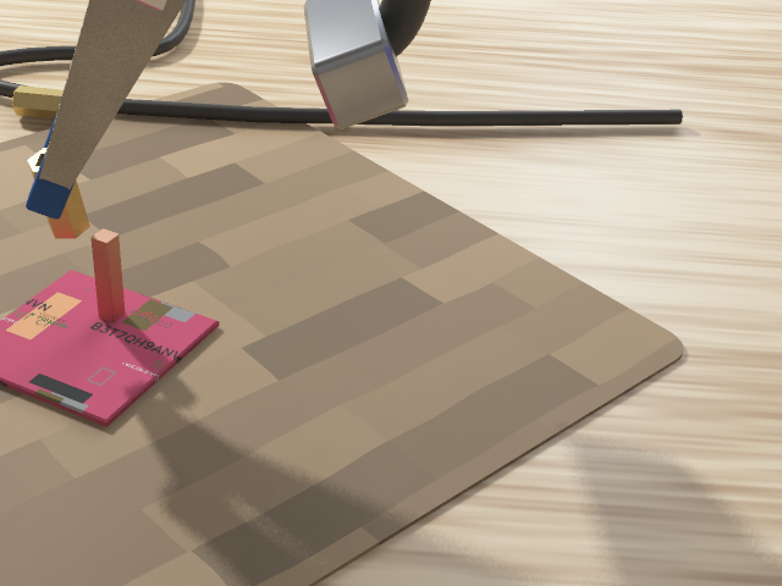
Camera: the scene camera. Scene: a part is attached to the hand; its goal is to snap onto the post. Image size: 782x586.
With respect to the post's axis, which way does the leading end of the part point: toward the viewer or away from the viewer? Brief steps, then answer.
Leading end at (70, 227)
10 mm back along its center line: (62, 202)
If it were straight, that would be at (67, 199)
The difference has a component of 2.2 px toward the viewer
At about 1.59 px/mm, that's 2.2 / 1.59 = 1.4 mm
Its back end leans asin(1.4 / 10) = 8° that way, so its leading end points away from the viewer
Answer: Away
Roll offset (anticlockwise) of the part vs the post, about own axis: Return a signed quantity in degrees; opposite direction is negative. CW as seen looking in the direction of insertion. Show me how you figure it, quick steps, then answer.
Across its leading end, its midline runs from (51, 227) to (89, 227)
Matched to the post, that would run from (54, 222) to (85, 232)
So it's rolled about 24° anticlockwise
Answer: +24
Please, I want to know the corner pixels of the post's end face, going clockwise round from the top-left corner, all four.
(90, 237), (102, 228), (119, 234), (106, 243)
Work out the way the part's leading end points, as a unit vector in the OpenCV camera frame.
[0.05, 0.72, 0.69]
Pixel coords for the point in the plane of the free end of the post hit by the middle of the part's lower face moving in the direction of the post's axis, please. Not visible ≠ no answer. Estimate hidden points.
(71, 234)
